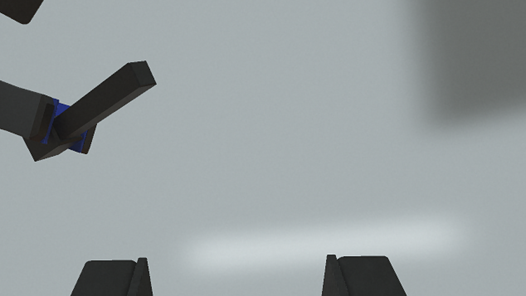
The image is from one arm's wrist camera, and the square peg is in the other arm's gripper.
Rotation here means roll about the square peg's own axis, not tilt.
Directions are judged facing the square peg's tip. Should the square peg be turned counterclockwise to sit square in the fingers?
no

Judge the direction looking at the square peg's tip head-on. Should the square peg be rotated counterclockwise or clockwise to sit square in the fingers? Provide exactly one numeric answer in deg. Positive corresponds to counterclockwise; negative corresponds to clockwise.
-23.8
